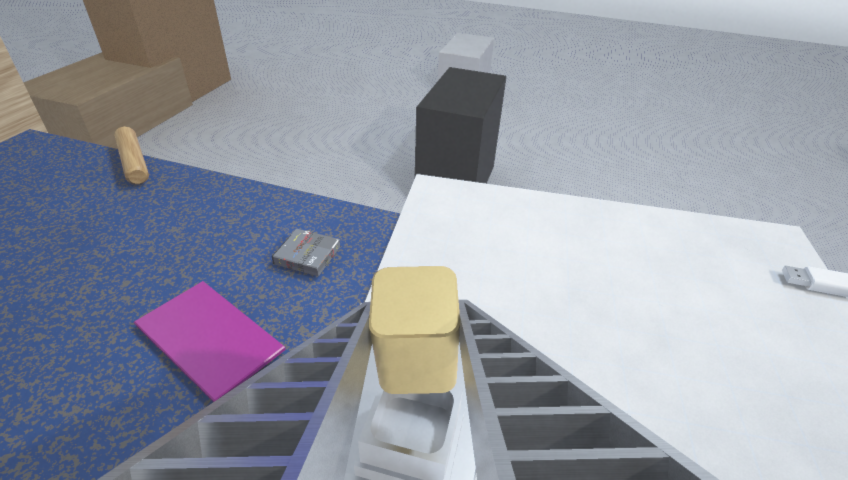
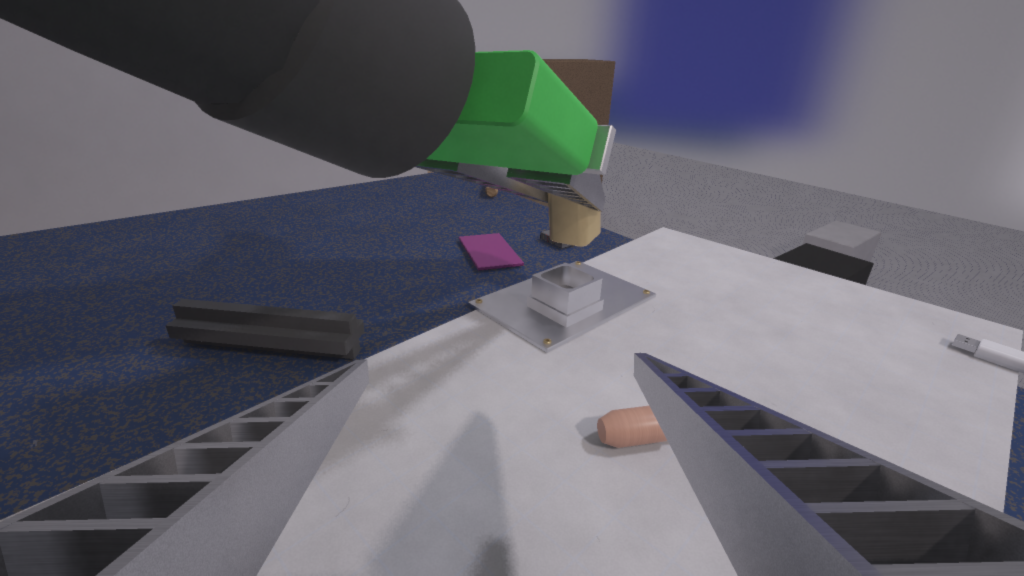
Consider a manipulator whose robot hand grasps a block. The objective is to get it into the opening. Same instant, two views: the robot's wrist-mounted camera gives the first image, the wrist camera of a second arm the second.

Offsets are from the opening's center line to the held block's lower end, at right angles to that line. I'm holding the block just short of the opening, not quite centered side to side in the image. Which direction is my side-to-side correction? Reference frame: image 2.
Leftward.

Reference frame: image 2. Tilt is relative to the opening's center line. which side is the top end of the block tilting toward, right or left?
left

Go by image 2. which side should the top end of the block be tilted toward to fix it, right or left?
right

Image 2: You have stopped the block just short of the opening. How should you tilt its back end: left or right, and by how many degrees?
Right, 5.6°

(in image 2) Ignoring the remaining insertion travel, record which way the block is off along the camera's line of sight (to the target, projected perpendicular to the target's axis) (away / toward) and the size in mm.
Away, 3.9 mm

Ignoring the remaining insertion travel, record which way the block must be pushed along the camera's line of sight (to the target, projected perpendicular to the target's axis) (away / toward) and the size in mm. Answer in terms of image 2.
Toward, 3.9 mm

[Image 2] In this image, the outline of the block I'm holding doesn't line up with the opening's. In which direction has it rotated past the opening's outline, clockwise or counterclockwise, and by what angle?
Counterclockwise, 15.5°.

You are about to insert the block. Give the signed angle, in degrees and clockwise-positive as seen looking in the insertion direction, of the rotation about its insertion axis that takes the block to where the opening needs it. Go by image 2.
+15.5°

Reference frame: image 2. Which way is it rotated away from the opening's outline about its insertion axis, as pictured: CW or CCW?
CCW

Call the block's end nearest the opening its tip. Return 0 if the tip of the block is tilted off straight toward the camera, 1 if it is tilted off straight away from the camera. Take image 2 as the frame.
1

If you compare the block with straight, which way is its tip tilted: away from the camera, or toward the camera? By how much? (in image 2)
Away from the camera, 5.0 degrees

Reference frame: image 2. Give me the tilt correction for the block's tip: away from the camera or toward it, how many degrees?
Toward the camera, 5.0°
